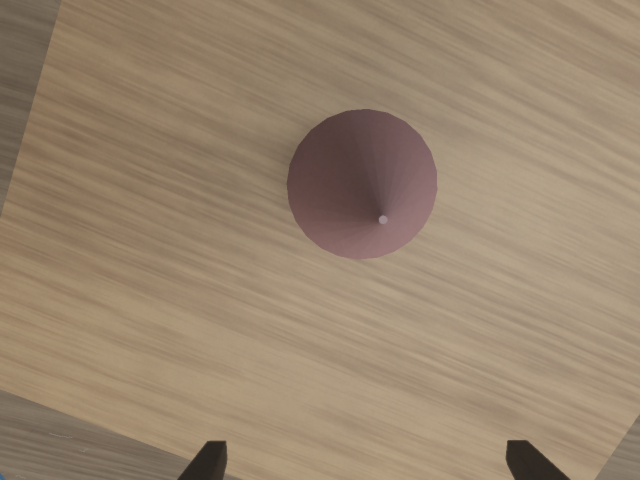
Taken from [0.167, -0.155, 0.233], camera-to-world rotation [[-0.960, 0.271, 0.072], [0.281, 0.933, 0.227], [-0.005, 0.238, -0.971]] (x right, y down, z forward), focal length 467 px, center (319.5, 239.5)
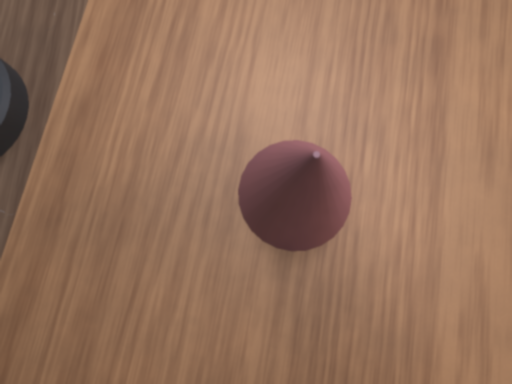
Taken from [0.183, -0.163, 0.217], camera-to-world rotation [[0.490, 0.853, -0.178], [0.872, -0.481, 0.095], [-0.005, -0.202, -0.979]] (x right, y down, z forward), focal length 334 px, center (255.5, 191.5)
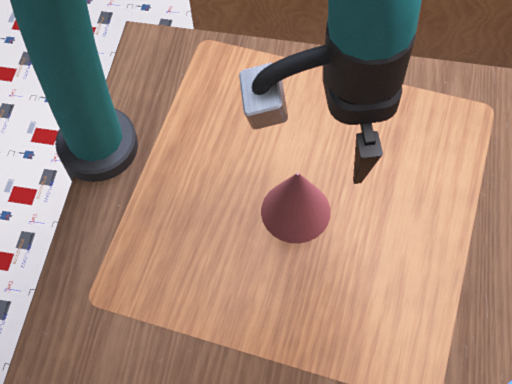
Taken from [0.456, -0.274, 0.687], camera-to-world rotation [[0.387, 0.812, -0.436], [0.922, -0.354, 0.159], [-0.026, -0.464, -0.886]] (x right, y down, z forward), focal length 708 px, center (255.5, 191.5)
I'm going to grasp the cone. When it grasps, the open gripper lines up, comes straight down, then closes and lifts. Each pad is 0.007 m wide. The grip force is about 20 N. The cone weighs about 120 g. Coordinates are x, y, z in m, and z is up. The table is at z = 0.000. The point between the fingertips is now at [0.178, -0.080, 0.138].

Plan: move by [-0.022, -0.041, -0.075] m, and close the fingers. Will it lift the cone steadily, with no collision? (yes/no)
yes

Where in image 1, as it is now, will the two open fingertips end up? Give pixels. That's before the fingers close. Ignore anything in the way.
[286, 207] and [465, 206]
